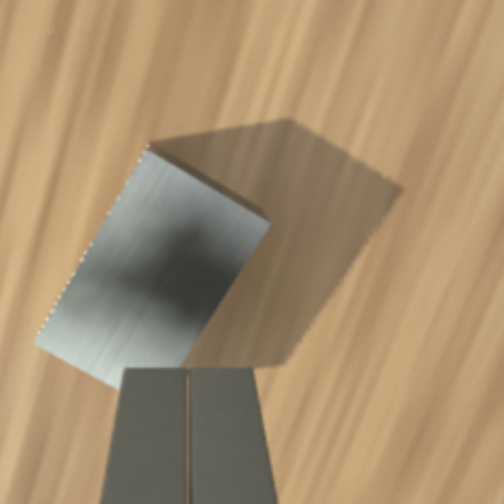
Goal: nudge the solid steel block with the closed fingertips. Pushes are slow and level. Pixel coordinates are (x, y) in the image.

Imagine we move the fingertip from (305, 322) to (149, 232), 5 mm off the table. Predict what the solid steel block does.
It slides, and turns counterclockwise by about 30° (seen from above).
